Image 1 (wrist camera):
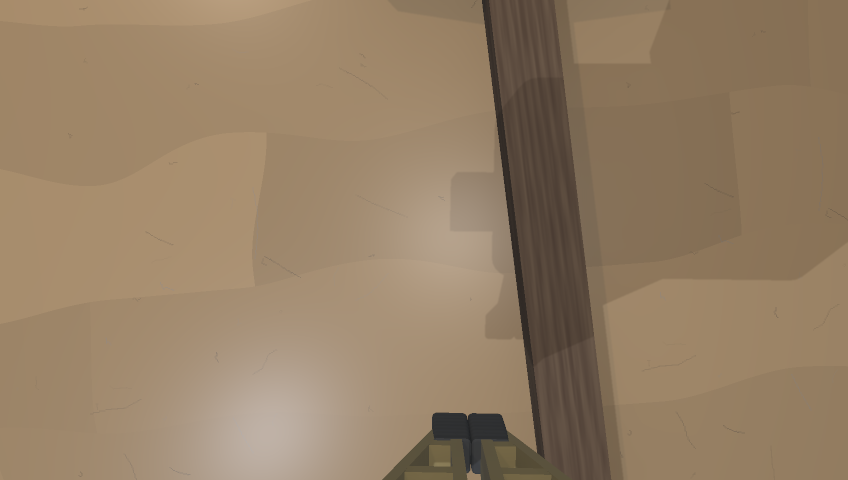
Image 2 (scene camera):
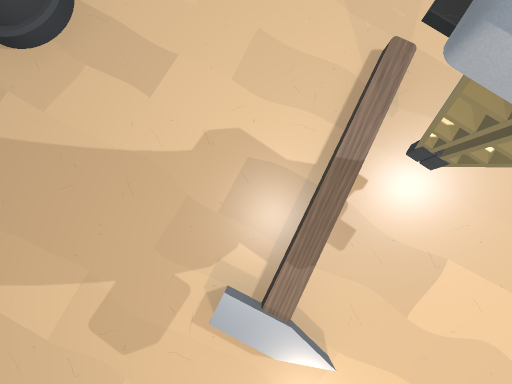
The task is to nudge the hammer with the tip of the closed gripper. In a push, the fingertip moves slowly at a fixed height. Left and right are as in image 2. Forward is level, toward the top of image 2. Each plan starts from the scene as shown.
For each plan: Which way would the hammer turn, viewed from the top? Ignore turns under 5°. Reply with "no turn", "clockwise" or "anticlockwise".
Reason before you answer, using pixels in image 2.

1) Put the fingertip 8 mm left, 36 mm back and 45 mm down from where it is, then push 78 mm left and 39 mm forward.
Center of mass: [275, 303]
Path: [383, 211] to [289, 165]
Looking along the push, its line passes 105 mm right of the center of mass.
Pushing on the right turns it counterclockwise.
Answer: anticlockwise

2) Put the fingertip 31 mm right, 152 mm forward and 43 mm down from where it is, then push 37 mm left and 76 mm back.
Center of mass: [275, 303]
Path: [417, 4] to [380, 84]
Looking along the push, its line passes 3 mm left of the center of mass.
That leaves almost no lever to turn it.
Answer: no turn

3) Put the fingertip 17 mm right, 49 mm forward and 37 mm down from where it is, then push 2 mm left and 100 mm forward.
Center of mass: [275, 303]
Path: [412, 110] to [403, 1]
Looking along the push, its line passes 119 mm right of the center of mass.
The fingertip meets that side 62° from head-on, so it slides along it, and the force ends up near the center of mass.
Answer: no turn

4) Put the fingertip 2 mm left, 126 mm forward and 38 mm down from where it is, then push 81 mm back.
Center of mass: [275, 303]
Path: [384, 26] to [389, 115]
Looking along the push, its line passes 98 mm left of the center of mass.
Pushing on the left turns it clockwise.
Answer: clockwise

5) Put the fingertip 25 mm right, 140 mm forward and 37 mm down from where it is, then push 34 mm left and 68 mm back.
Center of mass: [275, 303]
Path: [414, 10] to [379, 84]
The line of the push goes through the center of mass.
That leaves almost no lever to turn it.
Answer: no turn

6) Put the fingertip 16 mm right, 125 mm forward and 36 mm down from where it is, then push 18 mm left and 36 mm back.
Center of mass: [275, 303]
Path: [406, 26] to [387, 65]
Looking along the push, its line passes 1 mm right of the center of mass.
That leaves almost no lever to turn it.
Answer: no turn
